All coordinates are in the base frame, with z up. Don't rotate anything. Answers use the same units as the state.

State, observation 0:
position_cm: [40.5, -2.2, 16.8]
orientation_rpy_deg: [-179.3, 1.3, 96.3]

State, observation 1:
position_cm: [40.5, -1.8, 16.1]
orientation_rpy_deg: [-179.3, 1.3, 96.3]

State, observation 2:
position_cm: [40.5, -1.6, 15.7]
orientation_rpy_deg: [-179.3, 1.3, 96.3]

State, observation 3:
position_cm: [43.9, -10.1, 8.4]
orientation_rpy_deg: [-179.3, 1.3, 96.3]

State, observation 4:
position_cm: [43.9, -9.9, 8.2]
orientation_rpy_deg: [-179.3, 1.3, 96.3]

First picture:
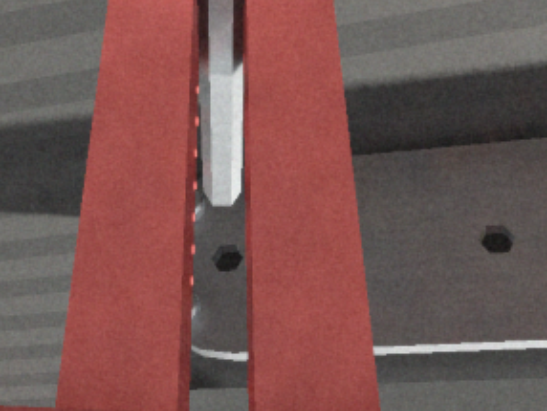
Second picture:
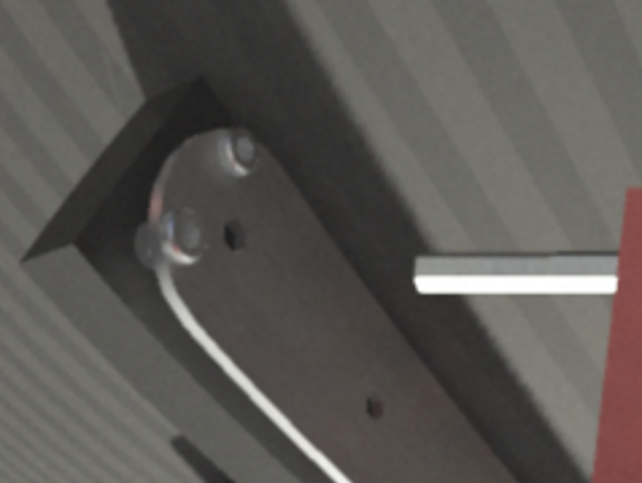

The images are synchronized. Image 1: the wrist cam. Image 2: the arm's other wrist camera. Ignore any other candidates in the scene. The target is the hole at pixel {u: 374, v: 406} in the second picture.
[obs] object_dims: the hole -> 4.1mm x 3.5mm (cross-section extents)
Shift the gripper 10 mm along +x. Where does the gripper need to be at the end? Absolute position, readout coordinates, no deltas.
[44.9, -9.9, 8.2]
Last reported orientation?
[-179.3, 1.3, 96.3]
